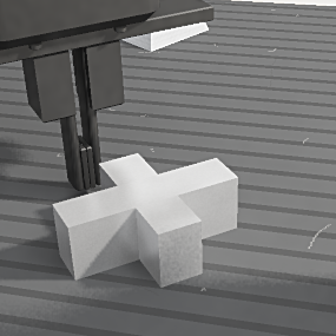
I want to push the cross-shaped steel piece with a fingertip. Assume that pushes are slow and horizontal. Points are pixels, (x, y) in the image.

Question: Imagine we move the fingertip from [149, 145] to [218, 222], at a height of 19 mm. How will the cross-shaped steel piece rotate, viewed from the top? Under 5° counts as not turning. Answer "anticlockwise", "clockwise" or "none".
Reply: clockwise
